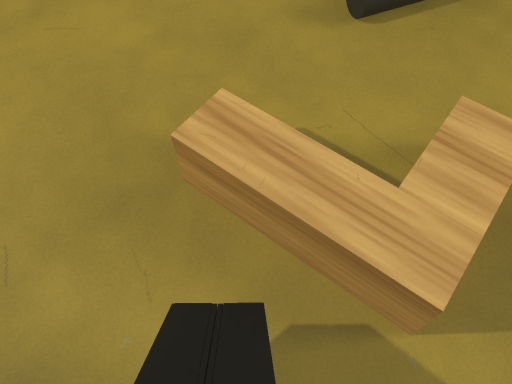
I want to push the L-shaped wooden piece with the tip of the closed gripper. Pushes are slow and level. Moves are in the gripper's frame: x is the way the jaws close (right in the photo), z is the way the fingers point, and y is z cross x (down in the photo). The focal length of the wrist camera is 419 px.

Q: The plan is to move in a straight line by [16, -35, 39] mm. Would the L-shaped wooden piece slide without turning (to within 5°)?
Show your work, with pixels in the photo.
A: The push goes from [219, 340] to [278, 160].
In the photo, it goes mostly up.
The center of mass is at [358, 196]. Projected to the push's height, it's at [362, 187].
The push's line passes left of the center of mass.
Pushing up, left of the center of mass, turns it clockwise.
Answer: No.

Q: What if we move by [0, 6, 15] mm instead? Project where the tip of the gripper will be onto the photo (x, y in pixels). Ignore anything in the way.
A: [225, 325]

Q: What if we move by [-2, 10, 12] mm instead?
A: [215, 344]

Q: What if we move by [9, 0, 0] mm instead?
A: [254, 339]

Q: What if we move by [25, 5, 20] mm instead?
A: [313, 311]
